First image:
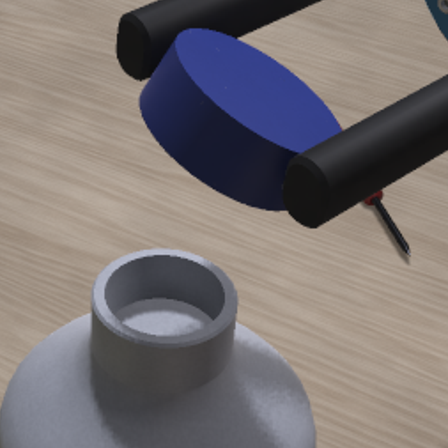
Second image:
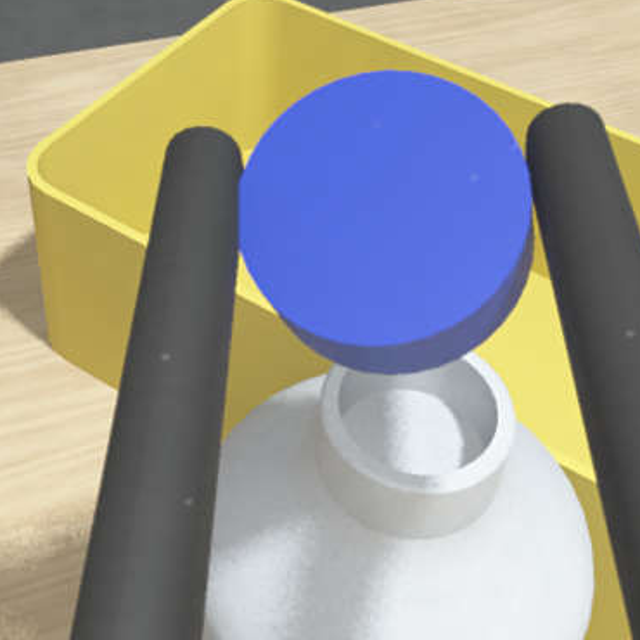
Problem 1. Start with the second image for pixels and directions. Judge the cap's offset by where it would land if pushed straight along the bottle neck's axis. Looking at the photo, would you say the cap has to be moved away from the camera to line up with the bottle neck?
Yes
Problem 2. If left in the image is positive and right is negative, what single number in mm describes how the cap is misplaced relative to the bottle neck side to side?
+7 mm
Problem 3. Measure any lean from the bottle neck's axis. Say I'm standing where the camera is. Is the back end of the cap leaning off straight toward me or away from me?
Toward
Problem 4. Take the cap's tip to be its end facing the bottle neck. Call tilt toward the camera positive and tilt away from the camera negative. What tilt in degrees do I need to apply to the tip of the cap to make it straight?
+26°
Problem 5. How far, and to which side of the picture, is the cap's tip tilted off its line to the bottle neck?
10° to the right
